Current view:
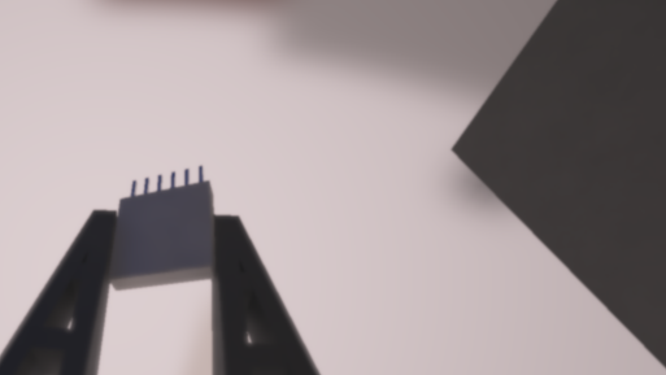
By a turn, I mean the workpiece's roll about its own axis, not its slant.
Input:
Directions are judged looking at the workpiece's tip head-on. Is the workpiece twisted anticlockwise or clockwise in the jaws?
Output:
clockwise
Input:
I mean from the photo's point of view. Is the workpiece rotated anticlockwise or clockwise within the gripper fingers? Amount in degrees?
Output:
anticlockwise, 17.9 deg
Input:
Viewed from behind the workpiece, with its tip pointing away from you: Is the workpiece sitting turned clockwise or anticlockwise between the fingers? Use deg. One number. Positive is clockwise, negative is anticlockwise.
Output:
-17.9
